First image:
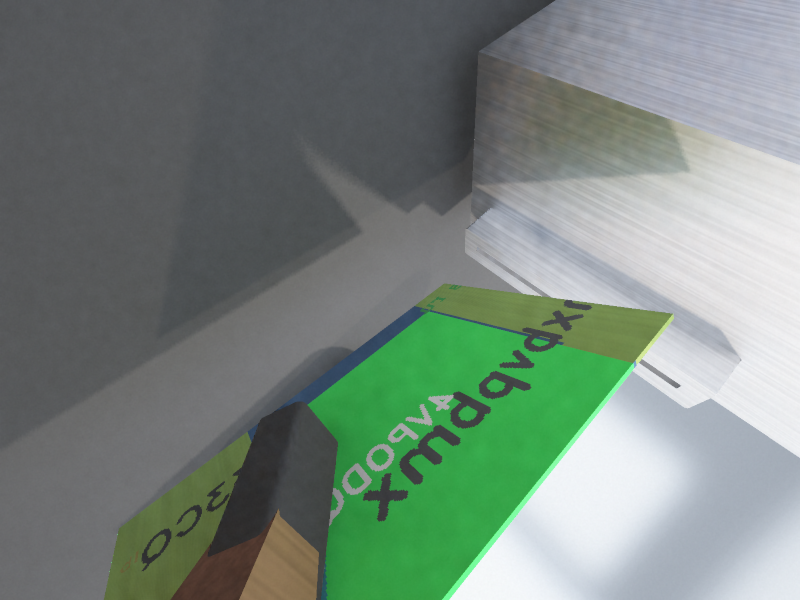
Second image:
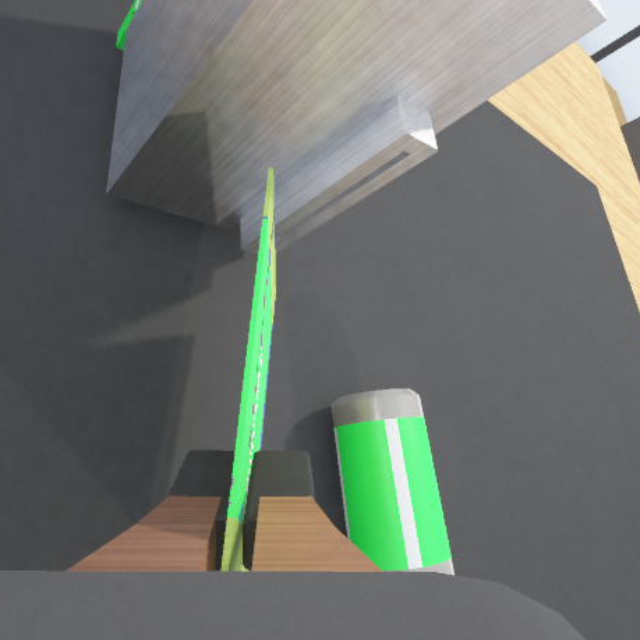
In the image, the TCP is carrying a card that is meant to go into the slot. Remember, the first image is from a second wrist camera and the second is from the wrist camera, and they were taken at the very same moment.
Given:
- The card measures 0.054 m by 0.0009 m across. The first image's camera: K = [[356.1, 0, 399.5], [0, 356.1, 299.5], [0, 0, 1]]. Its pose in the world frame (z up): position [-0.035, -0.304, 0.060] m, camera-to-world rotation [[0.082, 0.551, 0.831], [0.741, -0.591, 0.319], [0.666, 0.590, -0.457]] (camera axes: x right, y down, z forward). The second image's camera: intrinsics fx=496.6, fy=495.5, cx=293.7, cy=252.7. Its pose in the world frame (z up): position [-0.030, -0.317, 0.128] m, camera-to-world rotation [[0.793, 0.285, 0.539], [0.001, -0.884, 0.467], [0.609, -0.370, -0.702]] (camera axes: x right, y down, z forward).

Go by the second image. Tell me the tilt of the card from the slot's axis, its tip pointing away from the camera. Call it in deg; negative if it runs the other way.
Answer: +6

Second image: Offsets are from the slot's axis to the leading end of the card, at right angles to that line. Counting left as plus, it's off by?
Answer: 13.2 mm

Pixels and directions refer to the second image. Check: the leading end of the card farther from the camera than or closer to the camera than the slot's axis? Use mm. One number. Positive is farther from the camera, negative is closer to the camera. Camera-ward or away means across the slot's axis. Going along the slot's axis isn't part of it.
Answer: -4.0

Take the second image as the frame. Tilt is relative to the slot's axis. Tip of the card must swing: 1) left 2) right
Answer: 1

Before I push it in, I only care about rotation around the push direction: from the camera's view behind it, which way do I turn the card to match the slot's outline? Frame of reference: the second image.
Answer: Clockwise

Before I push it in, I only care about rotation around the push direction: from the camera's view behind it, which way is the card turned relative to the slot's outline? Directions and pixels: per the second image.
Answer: Counterclockwise
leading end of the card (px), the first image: (525, 295)
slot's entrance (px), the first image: (563, 308)
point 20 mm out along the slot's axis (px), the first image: (509, 363)
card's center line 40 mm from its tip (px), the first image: (381, 422)
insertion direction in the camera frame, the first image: [0.73, -0.63, 0.26]
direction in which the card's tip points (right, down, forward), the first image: [0.75, -0.54, 0.38]
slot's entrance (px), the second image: (324, 207)
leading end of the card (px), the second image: (273, 241)
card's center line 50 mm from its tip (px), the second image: (249, 465)
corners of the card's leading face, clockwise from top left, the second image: (269, 171), (273, 172), (275, 288), (272, 288)
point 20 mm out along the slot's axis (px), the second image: (331, 279)
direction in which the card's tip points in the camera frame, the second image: [0.07, -0.86, 0.51]
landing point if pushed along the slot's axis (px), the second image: (271, 203)
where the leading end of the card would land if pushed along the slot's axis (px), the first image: (556, 265)

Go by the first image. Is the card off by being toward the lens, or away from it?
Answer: Toward the lens, 11.4 mm.

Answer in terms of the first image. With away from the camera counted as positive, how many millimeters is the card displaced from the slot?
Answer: -11.4 mm
